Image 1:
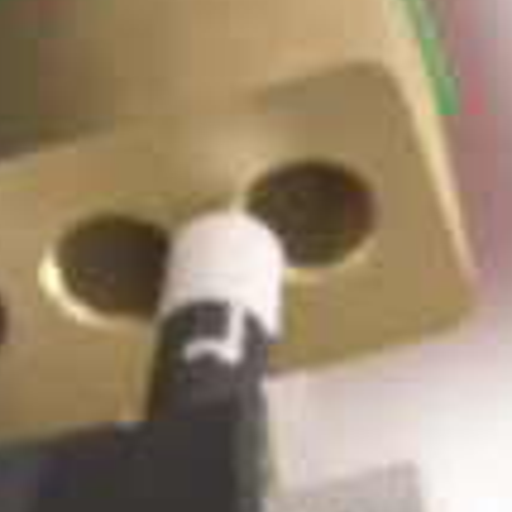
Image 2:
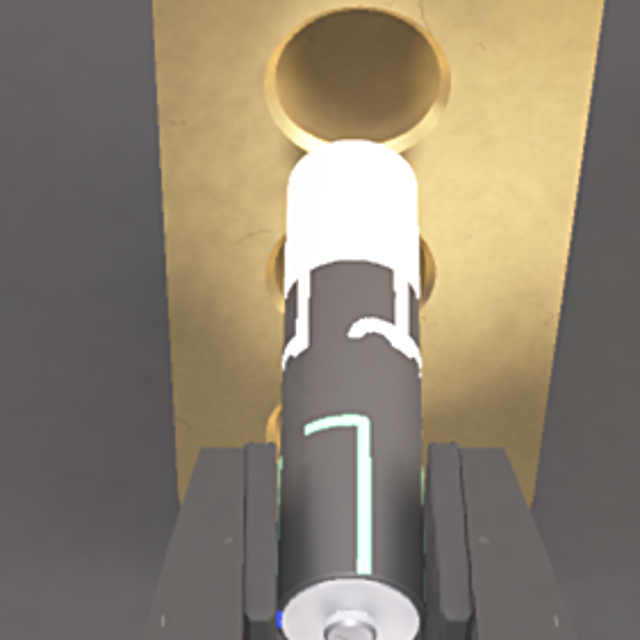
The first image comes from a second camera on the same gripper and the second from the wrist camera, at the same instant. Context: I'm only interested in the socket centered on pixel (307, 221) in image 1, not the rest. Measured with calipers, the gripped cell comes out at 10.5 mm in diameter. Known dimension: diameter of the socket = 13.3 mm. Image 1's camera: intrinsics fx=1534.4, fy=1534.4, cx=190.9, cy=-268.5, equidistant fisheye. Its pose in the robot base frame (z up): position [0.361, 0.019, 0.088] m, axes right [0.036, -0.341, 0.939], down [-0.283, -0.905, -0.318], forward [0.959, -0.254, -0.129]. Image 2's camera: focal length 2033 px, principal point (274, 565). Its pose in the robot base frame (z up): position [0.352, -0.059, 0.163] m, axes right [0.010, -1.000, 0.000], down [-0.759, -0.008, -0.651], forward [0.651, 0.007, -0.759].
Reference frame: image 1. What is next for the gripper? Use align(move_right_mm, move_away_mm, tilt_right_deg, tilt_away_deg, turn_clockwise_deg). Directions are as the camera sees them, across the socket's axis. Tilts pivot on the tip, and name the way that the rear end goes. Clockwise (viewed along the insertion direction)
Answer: align(8.0, -2.4, 3, 0, 0)
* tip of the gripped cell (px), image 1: (225, 255)
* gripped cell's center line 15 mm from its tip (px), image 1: (213, 351)
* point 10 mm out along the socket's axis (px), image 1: (310, 282)
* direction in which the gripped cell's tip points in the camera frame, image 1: [0.09, -0.29, 0.95]
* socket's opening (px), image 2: (357, 86)
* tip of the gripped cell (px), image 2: (352, 187)
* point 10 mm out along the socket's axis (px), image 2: (359, 165)
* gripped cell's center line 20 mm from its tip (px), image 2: (351, 366)
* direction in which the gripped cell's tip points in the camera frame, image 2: [0.03, -0.79, 0.61]
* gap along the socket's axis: 2.2 mm
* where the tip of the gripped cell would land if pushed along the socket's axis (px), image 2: (351, 170)
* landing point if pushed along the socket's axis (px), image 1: (226, 242)

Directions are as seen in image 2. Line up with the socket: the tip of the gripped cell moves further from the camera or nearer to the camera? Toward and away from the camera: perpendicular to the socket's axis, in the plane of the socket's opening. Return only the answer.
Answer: nearer

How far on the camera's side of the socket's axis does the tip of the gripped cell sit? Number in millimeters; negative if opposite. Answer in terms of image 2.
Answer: -8.3
